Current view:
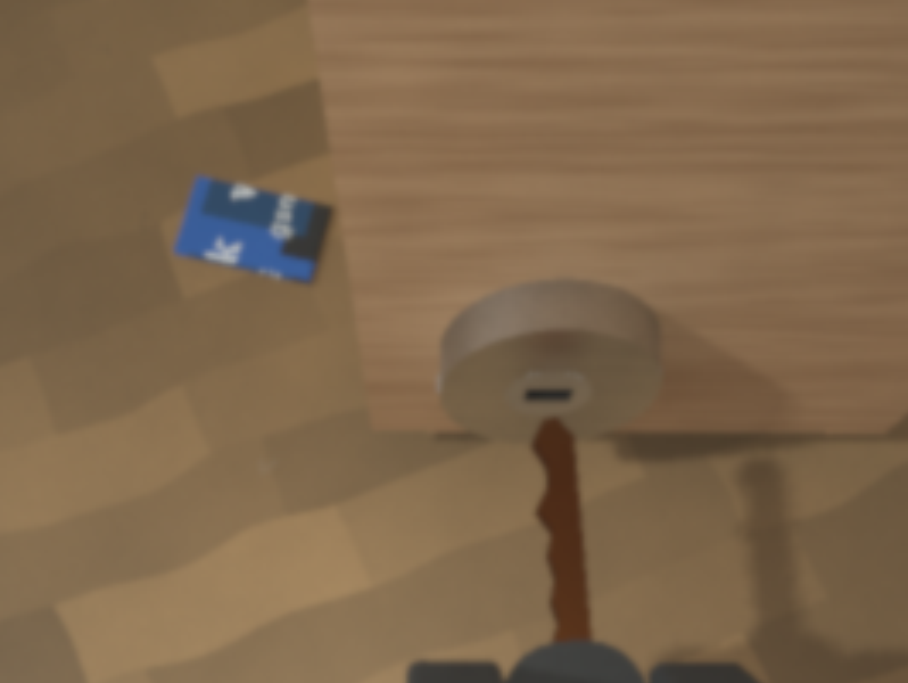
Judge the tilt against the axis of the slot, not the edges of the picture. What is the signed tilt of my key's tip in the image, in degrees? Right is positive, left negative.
-4°
